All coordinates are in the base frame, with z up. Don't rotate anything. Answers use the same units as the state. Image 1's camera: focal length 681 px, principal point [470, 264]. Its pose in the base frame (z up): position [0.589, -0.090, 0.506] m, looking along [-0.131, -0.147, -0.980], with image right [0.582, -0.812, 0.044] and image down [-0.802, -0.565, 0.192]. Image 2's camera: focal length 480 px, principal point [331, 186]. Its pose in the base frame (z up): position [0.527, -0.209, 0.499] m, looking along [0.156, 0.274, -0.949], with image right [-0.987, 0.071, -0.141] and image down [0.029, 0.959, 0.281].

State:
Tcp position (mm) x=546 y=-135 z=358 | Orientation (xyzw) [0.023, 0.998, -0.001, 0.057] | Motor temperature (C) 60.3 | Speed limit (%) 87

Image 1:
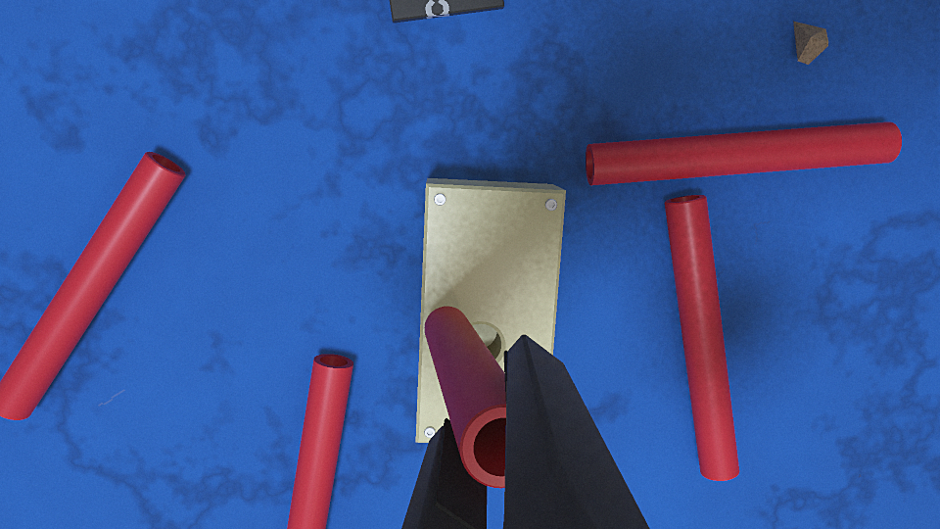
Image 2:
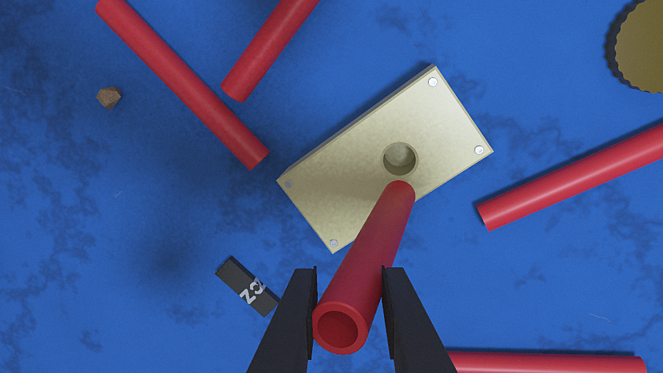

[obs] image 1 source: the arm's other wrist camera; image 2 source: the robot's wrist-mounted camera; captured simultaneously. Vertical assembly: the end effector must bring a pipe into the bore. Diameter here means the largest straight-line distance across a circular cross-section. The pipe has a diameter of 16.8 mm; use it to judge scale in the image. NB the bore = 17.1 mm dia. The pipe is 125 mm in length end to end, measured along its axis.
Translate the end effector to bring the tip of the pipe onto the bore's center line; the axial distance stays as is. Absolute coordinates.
x=545 y=-152 z=358
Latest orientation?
[0.023, 0.998, -0.001, 0.057]
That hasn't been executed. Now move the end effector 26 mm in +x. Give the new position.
x=572 y=-135 z=358
